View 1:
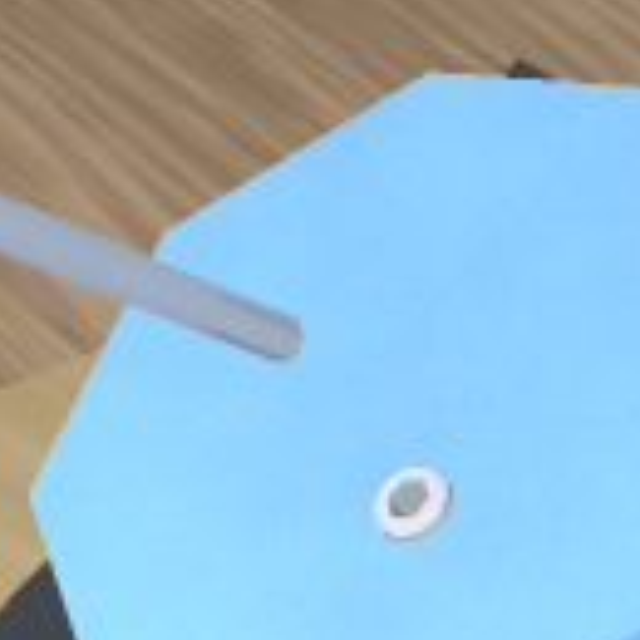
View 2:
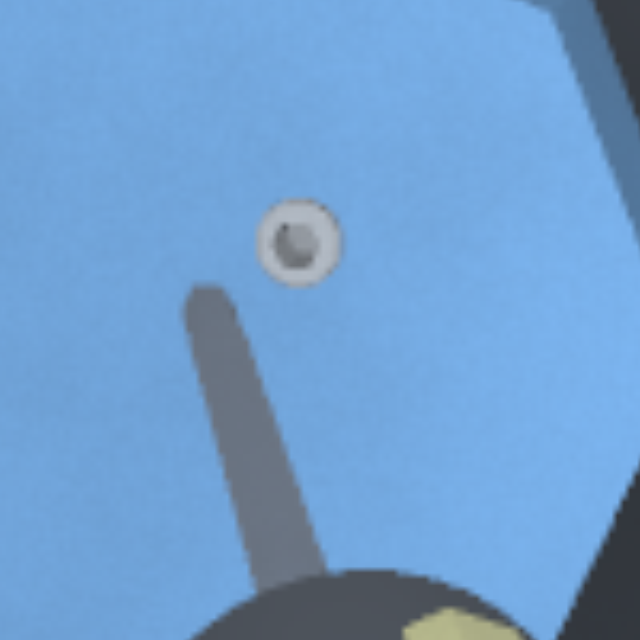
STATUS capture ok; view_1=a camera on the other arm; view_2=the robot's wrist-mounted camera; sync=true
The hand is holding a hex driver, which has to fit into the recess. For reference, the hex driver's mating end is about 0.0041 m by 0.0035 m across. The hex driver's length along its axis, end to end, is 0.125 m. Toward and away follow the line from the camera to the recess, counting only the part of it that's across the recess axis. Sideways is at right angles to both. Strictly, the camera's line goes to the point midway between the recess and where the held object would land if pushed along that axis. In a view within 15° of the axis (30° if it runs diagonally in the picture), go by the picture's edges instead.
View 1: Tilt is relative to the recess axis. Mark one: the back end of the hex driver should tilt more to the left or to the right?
right
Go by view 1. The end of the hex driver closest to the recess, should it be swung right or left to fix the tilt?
It should be swung left.
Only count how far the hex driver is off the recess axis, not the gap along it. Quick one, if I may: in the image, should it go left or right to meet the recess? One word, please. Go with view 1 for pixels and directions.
left
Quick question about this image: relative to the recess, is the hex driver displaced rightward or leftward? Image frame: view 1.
It's displaced rightward.
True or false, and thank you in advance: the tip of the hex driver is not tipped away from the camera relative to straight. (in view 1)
False
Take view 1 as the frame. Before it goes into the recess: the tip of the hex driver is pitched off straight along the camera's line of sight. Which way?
Away from the lens
